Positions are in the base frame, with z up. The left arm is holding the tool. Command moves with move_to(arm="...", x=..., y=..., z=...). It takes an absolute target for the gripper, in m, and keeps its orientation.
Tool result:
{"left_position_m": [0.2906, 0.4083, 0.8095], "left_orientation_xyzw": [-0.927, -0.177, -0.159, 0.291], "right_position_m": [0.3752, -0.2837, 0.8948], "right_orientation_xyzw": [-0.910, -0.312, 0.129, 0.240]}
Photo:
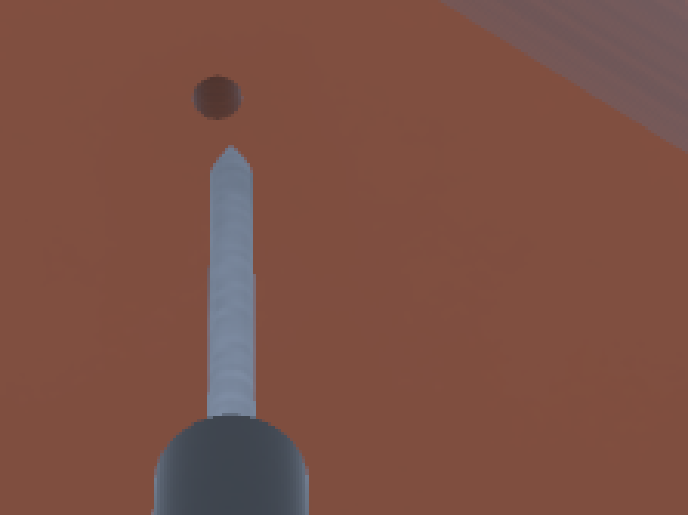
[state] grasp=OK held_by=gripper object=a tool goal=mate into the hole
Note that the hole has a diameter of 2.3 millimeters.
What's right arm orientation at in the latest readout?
[-0.910, -0.312, 0.129, 0.240]
